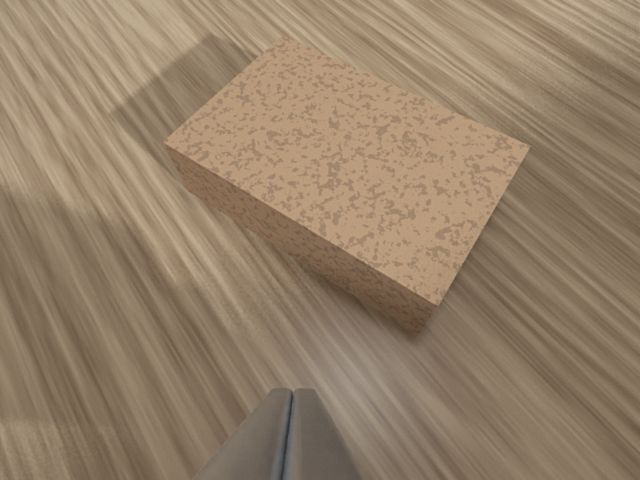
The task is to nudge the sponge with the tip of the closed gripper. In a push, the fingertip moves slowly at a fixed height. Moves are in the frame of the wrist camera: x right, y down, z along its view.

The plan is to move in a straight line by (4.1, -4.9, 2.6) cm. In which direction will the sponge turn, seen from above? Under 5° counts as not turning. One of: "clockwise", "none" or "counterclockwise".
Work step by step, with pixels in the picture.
The push goes from (293, 402) to (412, 240).
In the picture, it goes mostly up.
The center of mass is at (343, 170). Projected to the push's height, it's at (342, 187).
The push's line passes right of the center of mass.
Pushing up, right of the center of mass, turns it counterclockwise.
Answer: counterclockwise
